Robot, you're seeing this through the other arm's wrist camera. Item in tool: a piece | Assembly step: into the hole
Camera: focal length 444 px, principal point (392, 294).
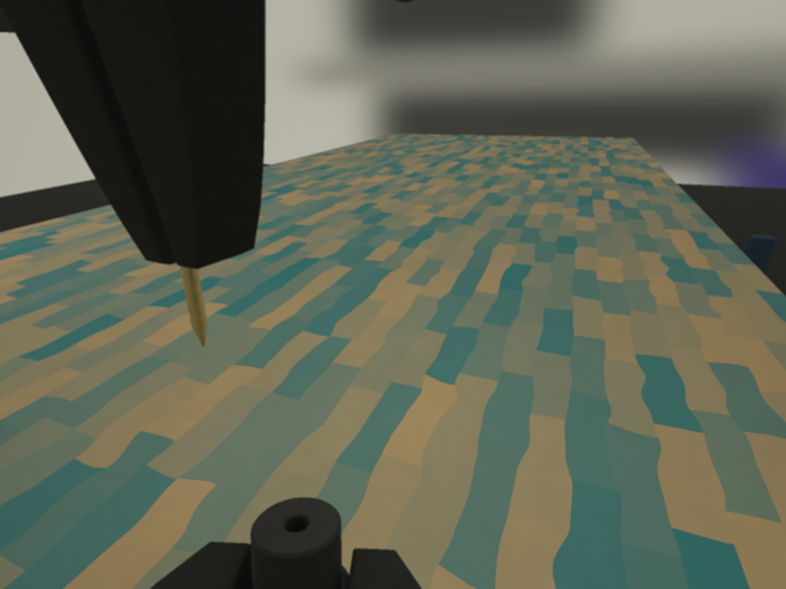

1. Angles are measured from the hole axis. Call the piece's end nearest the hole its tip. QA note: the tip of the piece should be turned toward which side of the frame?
Left
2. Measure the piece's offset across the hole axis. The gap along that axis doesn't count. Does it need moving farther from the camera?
No.
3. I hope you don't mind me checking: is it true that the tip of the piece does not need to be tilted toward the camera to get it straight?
Yes
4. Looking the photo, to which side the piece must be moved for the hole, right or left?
Right
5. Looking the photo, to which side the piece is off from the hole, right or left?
Left
